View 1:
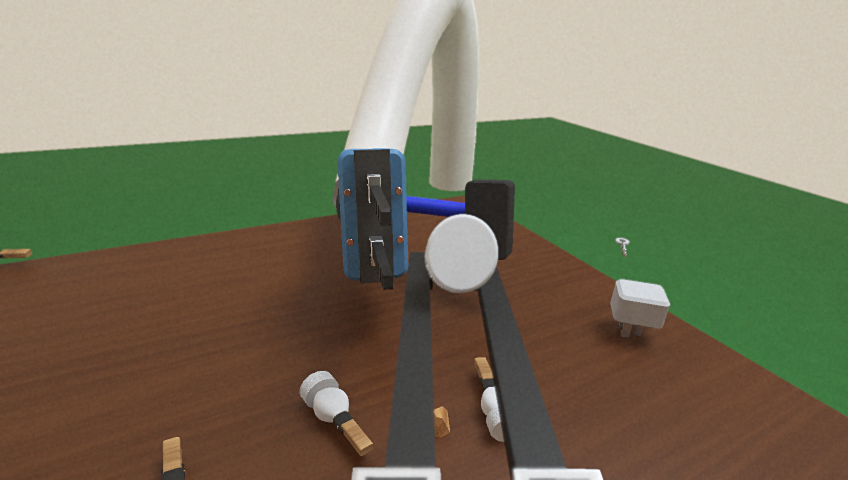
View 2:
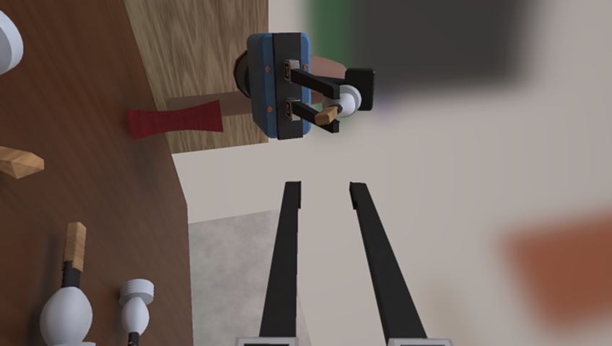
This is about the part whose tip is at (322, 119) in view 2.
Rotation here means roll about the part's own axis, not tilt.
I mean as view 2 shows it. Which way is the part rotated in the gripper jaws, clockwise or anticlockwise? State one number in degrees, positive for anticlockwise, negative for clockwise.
10

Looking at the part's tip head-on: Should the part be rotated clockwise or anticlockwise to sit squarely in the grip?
clockwise

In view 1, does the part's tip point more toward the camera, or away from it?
away

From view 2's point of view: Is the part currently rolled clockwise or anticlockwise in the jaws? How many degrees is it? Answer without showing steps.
10 deg anticlockwise
